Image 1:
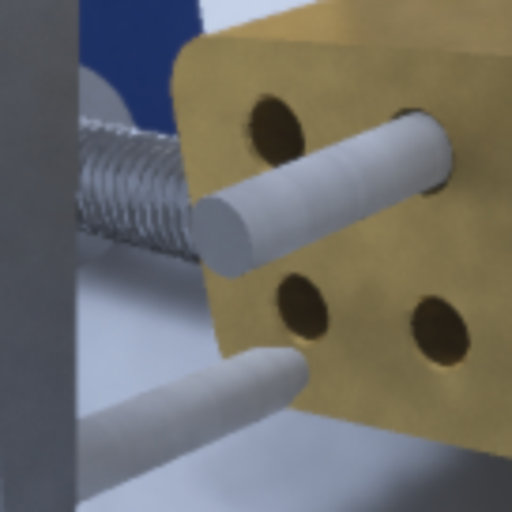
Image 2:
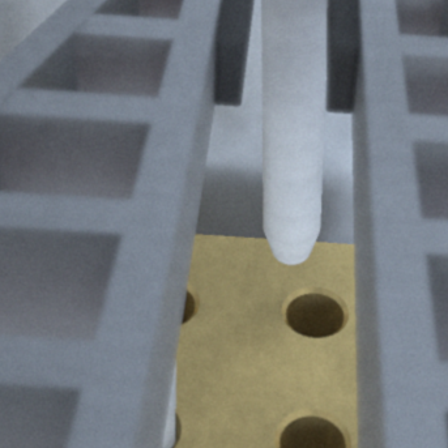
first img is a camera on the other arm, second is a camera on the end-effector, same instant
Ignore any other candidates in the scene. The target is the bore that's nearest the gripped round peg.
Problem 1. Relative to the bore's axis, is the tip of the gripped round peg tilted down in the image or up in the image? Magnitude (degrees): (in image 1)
Down, 3.5°

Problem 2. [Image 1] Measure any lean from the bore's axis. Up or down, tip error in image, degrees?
Down 3.5°

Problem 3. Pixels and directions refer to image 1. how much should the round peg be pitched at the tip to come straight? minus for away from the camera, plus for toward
+4.9°

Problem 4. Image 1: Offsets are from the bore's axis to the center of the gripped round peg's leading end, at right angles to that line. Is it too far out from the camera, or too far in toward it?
Too far in toward the camera, 1 mm.

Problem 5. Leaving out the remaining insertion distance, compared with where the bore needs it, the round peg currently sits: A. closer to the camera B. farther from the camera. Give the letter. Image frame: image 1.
A

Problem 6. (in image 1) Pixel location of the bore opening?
[299, 309]

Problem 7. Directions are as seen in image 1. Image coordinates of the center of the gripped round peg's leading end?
[291, 369]

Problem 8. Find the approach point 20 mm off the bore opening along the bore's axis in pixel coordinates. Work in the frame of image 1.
[175, 371]

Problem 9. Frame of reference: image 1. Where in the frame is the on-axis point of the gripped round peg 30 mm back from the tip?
[98, 452]

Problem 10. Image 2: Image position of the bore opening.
[315, 311]

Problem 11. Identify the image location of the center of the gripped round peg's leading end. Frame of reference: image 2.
[291, 249]

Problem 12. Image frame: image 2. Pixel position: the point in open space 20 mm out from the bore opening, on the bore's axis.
[326, 191]

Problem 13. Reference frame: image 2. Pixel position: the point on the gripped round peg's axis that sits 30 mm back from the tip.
[293, 70]

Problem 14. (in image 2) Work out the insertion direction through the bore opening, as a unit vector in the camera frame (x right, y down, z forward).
[-0.07, 0.88, 0.47]

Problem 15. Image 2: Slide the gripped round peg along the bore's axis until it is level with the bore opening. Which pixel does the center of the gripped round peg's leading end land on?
[288, 286]

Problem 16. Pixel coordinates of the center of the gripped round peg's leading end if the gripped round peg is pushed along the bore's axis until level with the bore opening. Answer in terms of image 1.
[328, 349]

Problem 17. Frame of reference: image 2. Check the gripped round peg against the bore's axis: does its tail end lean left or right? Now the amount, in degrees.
Left, 2.5°

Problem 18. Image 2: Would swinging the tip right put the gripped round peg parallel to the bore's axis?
No
